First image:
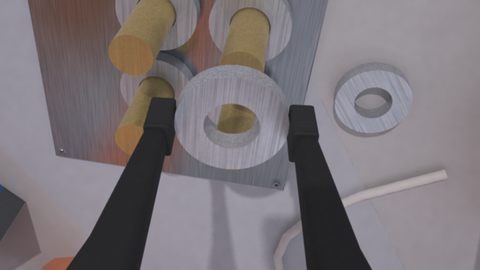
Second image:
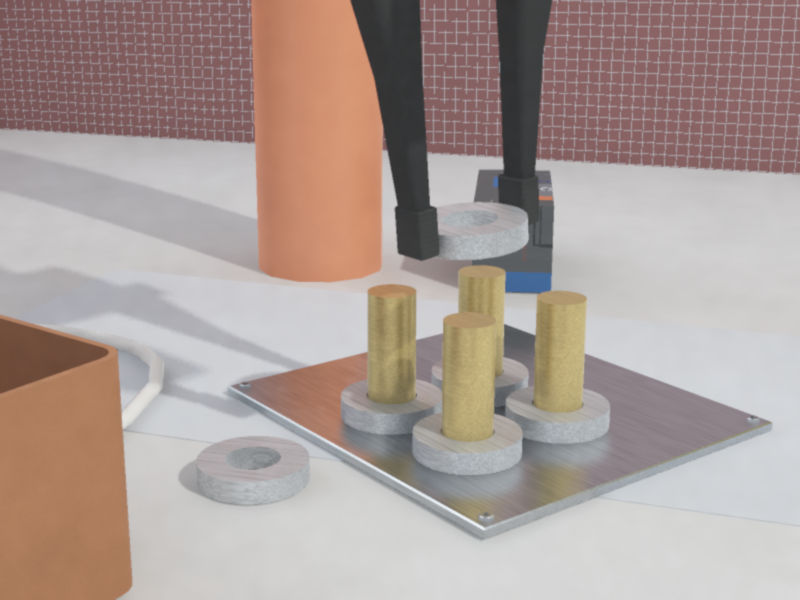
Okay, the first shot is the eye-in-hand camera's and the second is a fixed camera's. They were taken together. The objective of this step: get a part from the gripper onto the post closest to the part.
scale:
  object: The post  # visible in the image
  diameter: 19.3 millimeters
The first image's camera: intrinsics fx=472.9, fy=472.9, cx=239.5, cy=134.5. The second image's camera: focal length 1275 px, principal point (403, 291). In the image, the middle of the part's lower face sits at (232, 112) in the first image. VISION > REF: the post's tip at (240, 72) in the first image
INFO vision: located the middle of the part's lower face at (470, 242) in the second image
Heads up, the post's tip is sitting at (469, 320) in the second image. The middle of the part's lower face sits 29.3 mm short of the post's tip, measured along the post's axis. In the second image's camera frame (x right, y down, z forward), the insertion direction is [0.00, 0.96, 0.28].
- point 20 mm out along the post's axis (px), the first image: (235, 98)
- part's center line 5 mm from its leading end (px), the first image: (232, 120)
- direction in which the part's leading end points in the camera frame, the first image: [0.02, -0.62, 0.78]
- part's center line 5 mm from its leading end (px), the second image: (470, 228)
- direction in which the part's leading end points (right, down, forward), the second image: [0.06, 0.94, 0.34]
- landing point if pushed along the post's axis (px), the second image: (469, 320)
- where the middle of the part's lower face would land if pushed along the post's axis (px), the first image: (240, 72)
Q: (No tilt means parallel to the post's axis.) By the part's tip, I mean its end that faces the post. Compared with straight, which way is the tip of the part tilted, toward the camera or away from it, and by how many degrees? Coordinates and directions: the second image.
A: Away from the camera, 3.5°
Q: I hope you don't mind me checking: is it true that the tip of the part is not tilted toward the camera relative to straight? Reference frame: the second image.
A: Yes
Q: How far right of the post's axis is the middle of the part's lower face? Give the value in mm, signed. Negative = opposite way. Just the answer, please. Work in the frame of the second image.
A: 0.0
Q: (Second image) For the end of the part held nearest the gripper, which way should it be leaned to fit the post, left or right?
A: right
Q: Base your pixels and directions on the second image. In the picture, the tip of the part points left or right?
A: right
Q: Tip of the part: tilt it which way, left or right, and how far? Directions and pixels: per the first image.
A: 5.0° to the right
